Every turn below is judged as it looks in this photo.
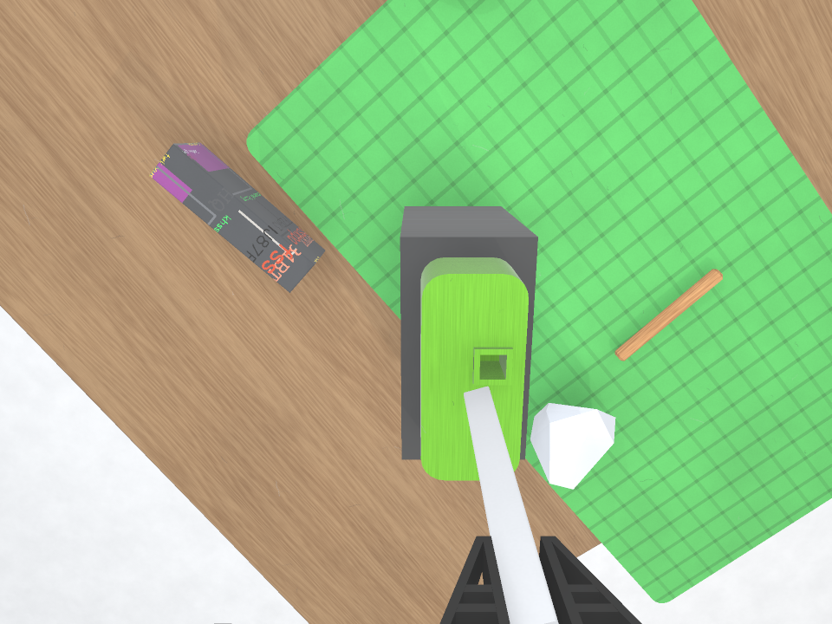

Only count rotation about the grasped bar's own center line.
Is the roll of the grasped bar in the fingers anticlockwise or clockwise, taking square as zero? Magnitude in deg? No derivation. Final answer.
17° anticlockwise
